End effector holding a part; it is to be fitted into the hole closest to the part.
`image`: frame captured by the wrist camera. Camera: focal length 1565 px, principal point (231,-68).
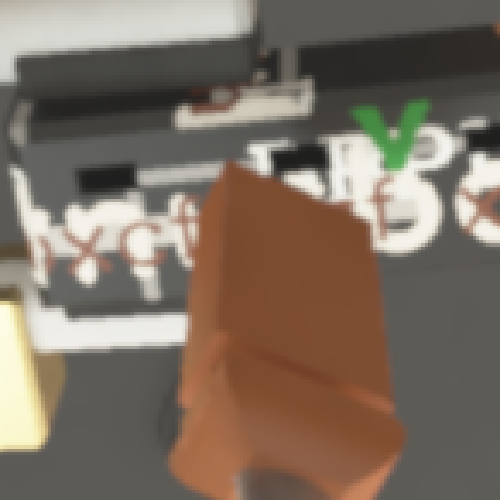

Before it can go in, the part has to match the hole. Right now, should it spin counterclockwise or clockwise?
counterclockwise

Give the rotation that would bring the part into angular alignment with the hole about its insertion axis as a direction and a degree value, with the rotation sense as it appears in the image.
anticlockwise 33 deg

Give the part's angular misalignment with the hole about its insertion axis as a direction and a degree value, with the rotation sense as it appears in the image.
clockwise 33 deg

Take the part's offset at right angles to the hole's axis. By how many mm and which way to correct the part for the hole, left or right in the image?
2 mm right
